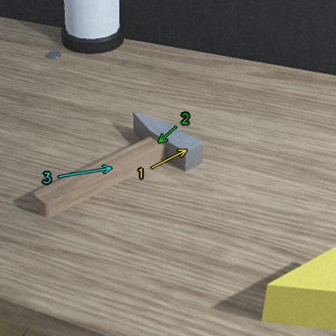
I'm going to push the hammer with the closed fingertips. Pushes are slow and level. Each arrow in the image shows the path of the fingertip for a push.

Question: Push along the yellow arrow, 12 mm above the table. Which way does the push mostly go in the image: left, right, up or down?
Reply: right

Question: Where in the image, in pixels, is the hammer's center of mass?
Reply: (162, 145)

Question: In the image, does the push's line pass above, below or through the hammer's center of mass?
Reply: Below it

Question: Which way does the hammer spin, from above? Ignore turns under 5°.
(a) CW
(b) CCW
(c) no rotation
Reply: b
